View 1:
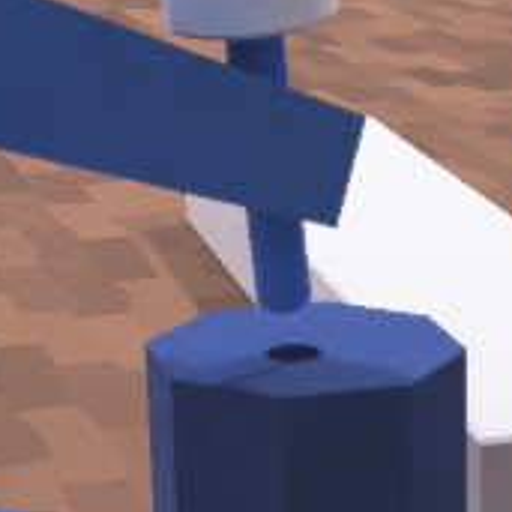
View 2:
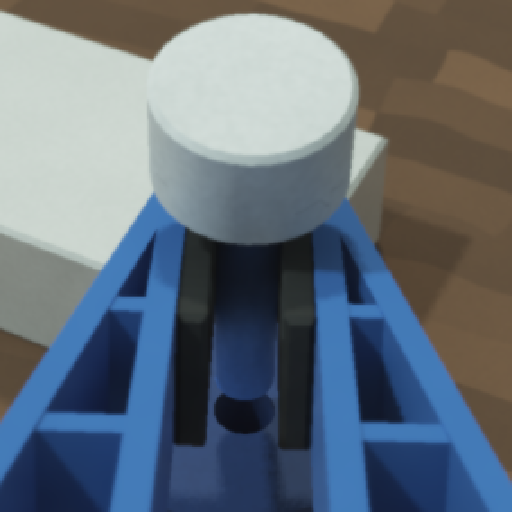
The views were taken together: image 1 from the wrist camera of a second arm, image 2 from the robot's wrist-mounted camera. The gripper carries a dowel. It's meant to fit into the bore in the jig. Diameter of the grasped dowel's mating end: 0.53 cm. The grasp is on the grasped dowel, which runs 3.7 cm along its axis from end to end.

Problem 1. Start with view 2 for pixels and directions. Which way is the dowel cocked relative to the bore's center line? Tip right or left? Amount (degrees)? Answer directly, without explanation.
0°
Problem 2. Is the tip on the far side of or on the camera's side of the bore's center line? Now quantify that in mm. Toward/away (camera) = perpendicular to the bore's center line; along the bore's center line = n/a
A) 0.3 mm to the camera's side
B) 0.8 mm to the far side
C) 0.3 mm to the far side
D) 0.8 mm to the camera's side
D
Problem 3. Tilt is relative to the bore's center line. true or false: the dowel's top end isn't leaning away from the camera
true
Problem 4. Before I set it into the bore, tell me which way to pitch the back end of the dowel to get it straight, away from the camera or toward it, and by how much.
Away from the camera by 6°
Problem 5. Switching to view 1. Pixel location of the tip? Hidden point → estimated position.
(285, 305)
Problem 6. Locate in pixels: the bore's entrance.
(293, 352)
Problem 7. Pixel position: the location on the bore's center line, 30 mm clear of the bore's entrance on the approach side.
(286, 38)
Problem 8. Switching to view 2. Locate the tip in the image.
(244, 380)
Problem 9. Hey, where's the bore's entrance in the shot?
(244, 409)
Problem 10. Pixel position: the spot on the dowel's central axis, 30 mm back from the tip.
(250, 146)
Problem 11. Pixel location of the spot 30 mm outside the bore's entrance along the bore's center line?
(251, 158)
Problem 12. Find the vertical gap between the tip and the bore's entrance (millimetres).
4.8 mm
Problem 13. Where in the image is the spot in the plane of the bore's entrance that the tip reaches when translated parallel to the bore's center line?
(243, 416)
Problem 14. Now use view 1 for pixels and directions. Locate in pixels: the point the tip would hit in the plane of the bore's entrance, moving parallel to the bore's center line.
(286, 354)
